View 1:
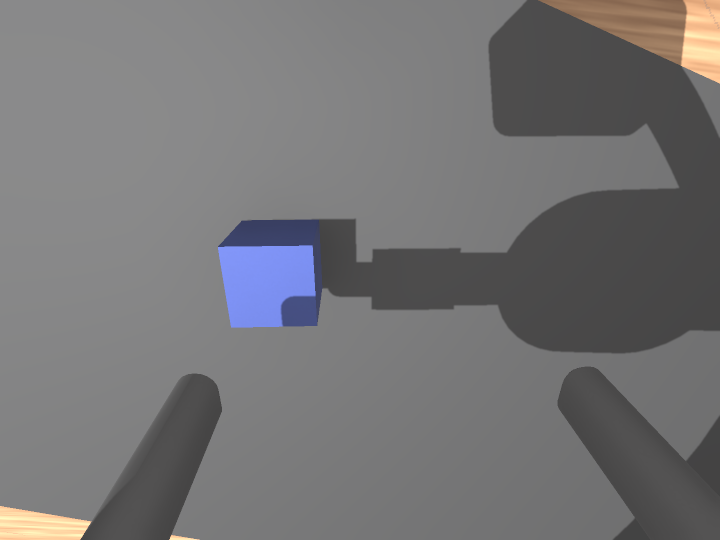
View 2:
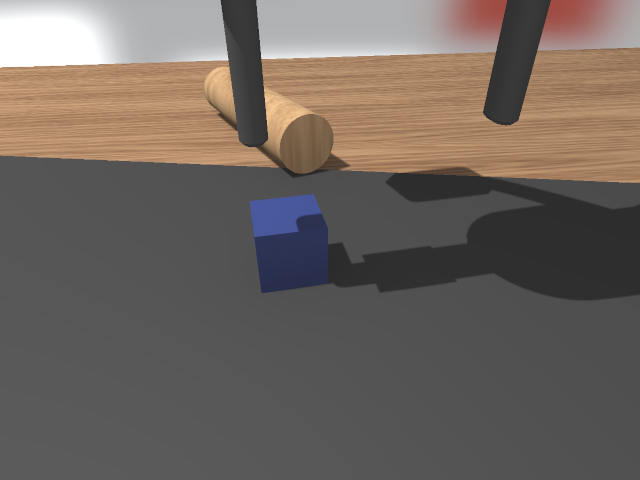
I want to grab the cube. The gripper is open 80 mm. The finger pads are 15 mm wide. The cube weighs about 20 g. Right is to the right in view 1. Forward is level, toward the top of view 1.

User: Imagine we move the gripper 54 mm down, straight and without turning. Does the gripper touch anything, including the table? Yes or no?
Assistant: Yes

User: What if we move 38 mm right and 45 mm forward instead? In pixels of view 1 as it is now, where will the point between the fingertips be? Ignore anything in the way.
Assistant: (597, 203)

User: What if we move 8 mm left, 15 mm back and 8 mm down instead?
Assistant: (358, 415)
